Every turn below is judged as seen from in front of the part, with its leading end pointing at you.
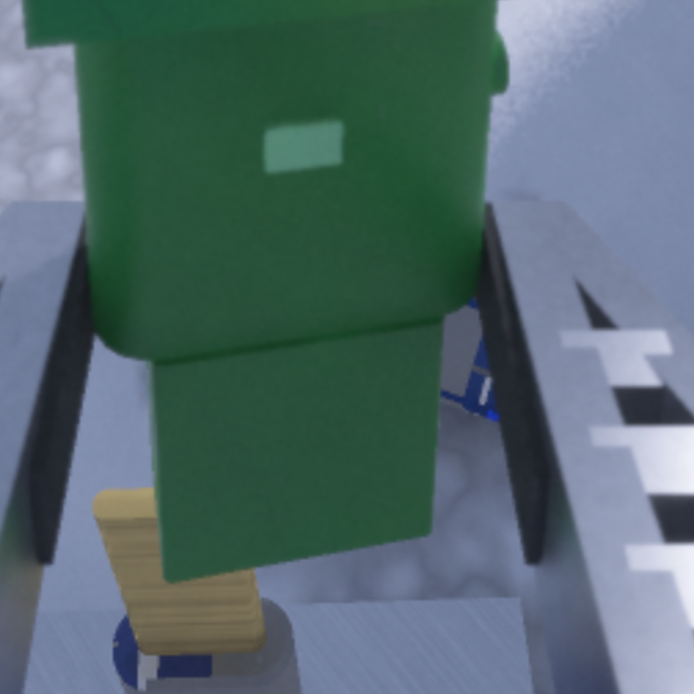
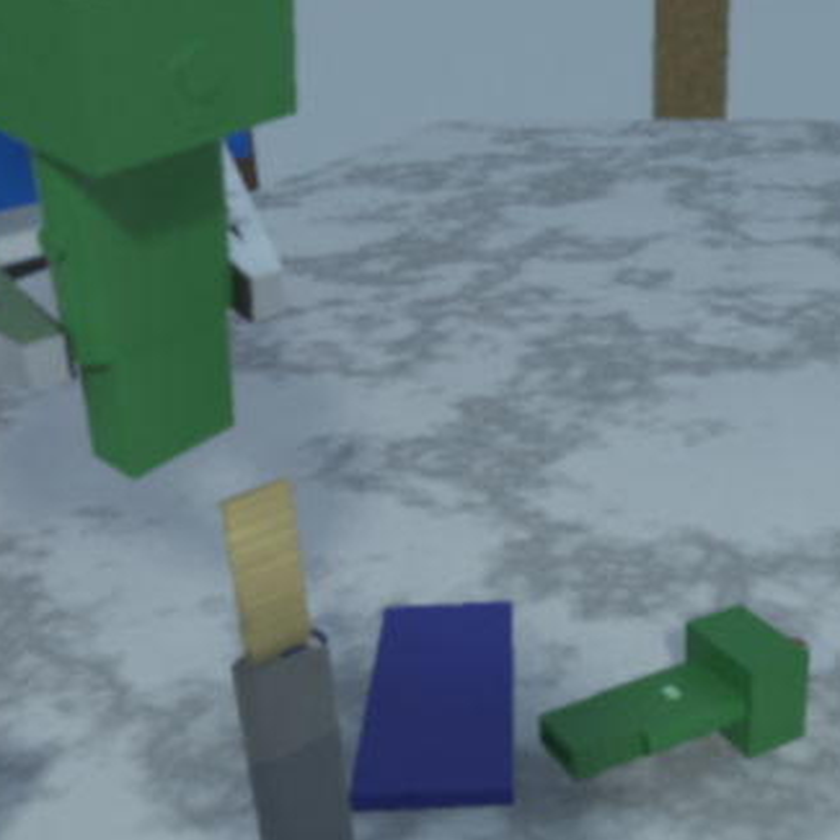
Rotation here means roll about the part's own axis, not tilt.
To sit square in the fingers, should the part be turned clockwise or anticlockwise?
Anticlockwise
